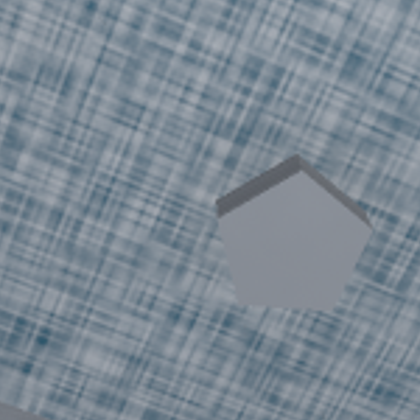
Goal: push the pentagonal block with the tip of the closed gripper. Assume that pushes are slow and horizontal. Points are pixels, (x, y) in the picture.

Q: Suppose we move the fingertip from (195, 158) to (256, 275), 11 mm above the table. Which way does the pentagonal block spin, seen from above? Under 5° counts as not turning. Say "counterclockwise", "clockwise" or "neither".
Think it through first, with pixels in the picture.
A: In the picture, it goes mostly down.
The center of mass is at (290, 238).
The push's line passes left of the center of mass.
Pushing down, left of the center of mass, turns it counterclockwise.
Answer: counterclockwise
